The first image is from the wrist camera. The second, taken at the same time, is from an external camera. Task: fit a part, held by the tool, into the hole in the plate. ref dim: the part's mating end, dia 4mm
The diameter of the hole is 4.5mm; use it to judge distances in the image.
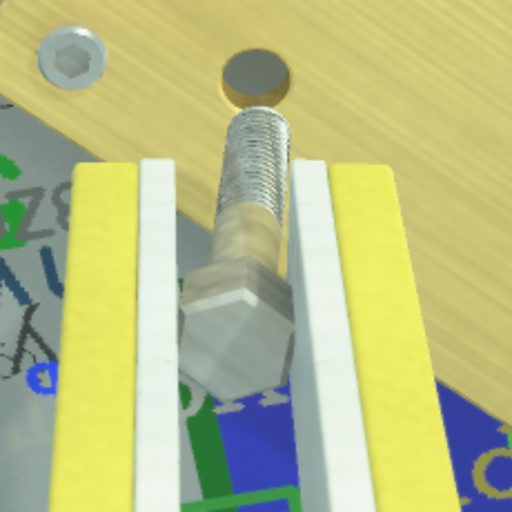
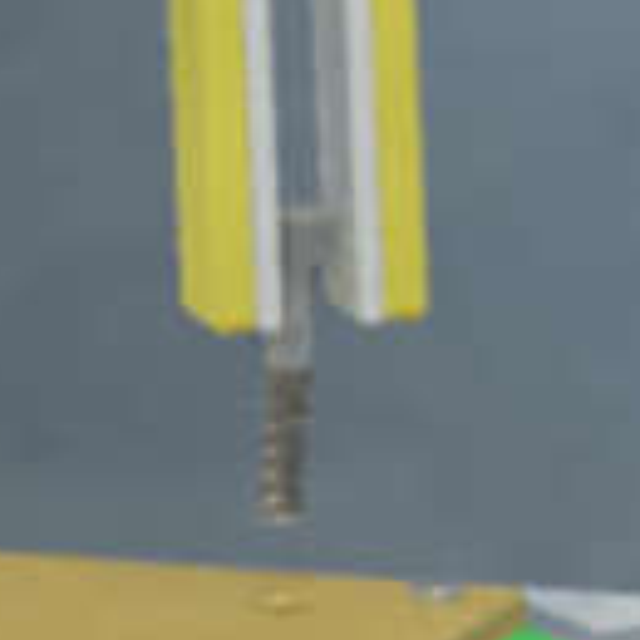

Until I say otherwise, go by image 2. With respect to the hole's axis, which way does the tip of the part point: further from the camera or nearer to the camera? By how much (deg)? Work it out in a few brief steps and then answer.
If it were straight, the part would be seen about 77° from end-on
It's seen about 79° from end-on
Its back end leans 79 - 77 = 2° further from the camera, so its tip points nearer to the camera
Answer: nearer, 2°
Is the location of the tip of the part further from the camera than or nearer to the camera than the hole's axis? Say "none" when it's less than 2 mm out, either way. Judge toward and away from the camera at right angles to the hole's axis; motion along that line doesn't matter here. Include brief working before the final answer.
Image 2: tip at (281, 517), hole at (284, 606)
Image 1: tip at (259, 132), hole at (256, 82)
Let g be the gap along the axis, d the offset away from image 2's camera, and s the offset to the right in image 2
s ≈ 0.1 mm
In image 2 it looks 6.9 mm out along the axis: 0.97 g + 0.24 d = 6.9
In image 1 it looks 3.1 mm out along the axis: 0.43 g + 0.85 d - 0.3 s = 3.1
Solving: g = 7.1 mm, d = 0.1 mm
Answer: none
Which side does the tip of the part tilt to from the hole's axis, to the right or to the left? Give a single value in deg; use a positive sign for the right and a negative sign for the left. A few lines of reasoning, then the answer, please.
Tip at (281, 517)
20 mm back along its center line: (293, 263)
If it were straight, that would be at (270, 264)
The difference has a component of 23.2 px to the right
At about 12.85 px/mm, that's 23.2 / 12.85 = 1.8 mm
Its back end leans asin(1.8 / 20) = 5° that way, so its tip points to the left
Answer: -5
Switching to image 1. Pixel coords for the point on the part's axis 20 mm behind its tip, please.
(238, 306)
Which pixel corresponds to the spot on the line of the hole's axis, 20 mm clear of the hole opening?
(270, 235)
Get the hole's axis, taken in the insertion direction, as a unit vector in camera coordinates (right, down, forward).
[-0.02, -0.39, 0.92]
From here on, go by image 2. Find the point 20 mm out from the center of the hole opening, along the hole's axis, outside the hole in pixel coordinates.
(273, 354)
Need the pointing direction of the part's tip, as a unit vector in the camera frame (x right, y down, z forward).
[-0.05, 1.00, 0.03]
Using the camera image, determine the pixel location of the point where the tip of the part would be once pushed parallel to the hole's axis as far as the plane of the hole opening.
(284, 606)
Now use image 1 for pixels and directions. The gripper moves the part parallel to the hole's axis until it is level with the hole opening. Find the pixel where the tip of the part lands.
(254, 83)
